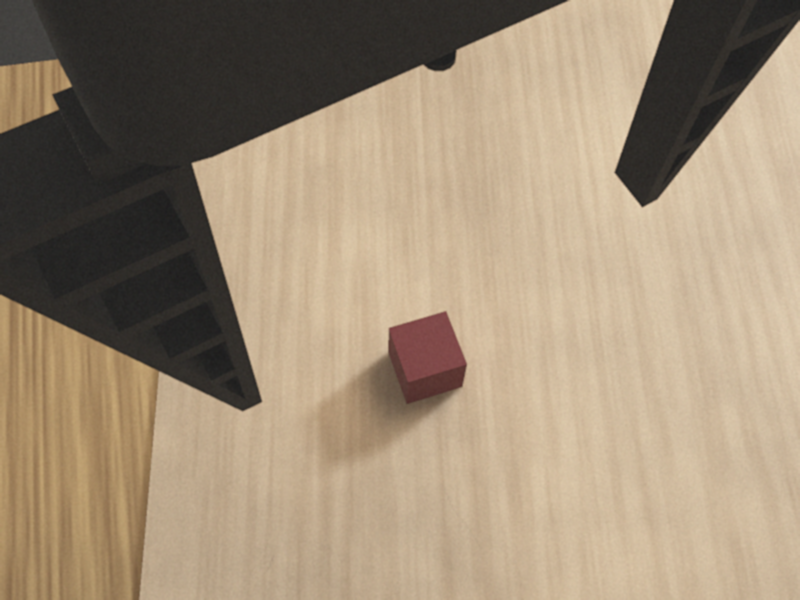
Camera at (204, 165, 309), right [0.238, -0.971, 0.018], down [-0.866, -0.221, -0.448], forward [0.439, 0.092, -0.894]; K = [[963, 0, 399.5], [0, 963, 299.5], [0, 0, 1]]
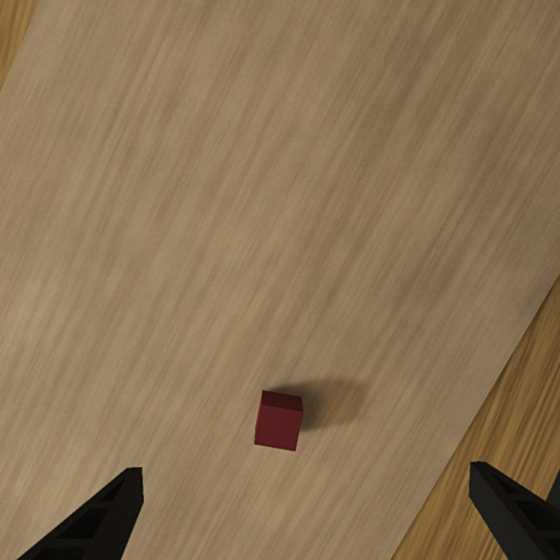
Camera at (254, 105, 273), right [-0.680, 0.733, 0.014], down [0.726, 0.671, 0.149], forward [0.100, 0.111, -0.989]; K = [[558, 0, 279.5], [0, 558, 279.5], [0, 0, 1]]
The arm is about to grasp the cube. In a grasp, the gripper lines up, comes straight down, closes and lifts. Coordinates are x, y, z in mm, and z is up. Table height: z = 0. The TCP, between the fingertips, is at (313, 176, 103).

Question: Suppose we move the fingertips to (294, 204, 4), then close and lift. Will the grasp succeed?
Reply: No

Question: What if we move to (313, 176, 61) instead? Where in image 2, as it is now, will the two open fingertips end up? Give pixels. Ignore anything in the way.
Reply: (167, 429) and (432, 425)

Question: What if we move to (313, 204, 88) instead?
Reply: (214, 512) and (509, 507)

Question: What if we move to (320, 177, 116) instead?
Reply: (120, 523) and (469, 517)

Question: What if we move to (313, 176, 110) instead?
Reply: (139, 496) and (478, 490)

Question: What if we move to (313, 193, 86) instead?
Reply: (191, 490) and (485, 484)
